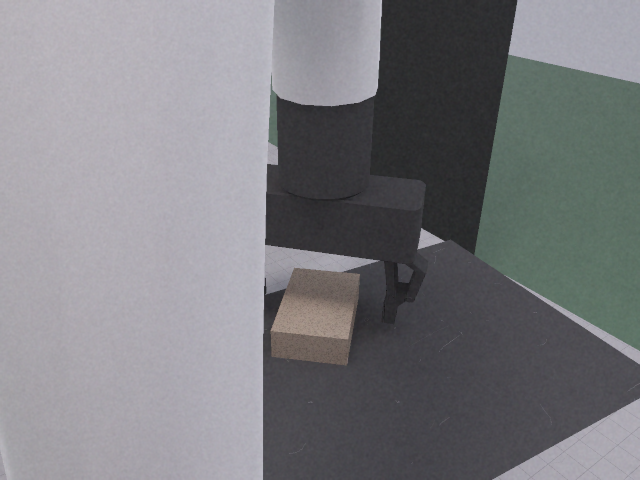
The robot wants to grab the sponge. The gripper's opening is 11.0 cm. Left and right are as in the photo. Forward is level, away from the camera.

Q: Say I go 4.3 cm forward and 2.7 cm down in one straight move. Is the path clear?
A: No
